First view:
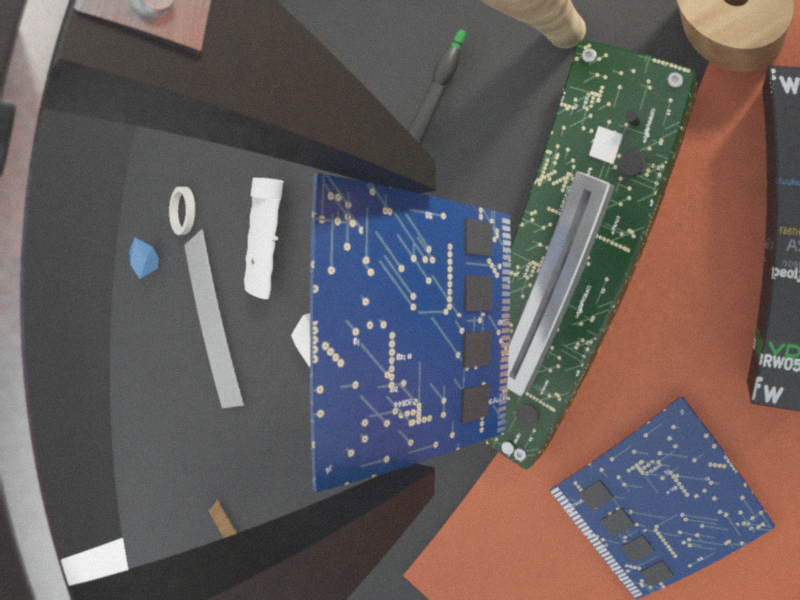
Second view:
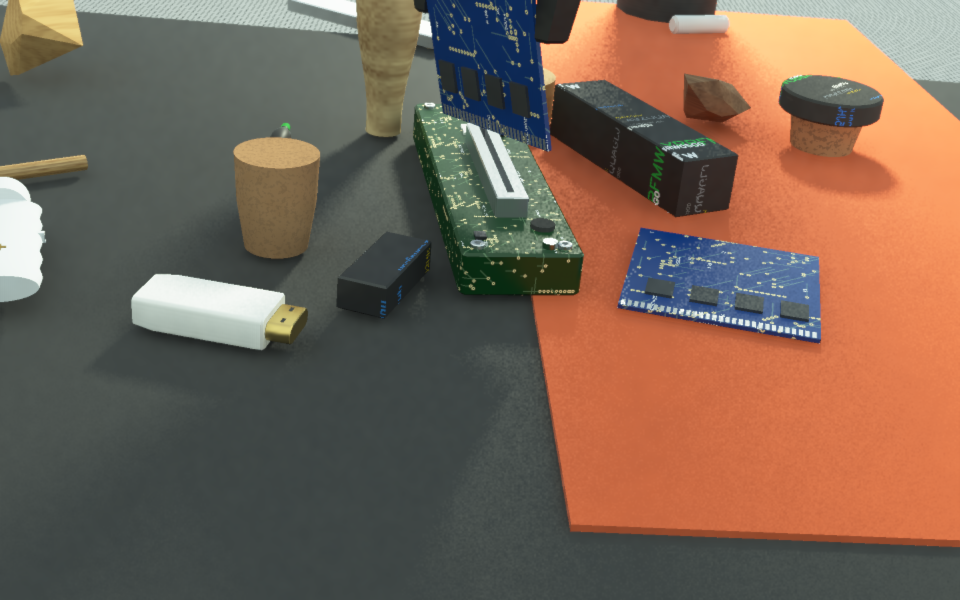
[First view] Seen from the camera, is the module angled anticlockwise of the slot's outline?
Yes
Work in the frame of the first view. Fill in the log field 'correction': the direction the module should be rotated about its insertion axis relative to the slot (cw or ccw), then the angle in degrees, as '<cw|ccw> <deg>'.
cw 26
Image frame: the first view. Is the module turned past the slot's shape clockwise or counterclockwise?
counterclockwise
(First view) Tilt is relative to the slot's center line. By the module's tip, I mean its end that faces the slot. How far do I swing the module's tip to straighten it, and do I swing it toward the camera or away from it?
7°, away from the camera
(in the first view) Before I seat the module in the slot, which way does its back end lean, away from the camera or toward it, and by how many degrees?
Away from the camera, by 7 degrees.
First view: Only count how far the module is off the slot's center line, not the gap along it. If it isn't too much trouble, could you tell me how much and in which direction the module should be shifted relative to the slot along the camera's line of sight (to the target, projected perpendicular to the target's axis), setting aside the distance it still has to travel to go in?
10 mm toward the camera
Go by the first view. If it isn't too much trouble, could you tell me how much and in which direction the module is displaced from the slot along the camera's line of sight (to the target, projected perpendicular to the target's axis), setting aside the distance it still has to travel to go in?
10 mm away from the camera
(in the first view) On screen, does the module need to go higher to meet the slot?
Yes
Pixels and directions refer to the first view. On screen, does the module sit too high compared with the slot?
No
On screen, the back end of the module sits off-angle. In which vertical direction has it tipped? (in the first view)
Up
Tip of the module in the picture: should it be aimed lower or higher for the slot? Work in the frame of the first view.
higher
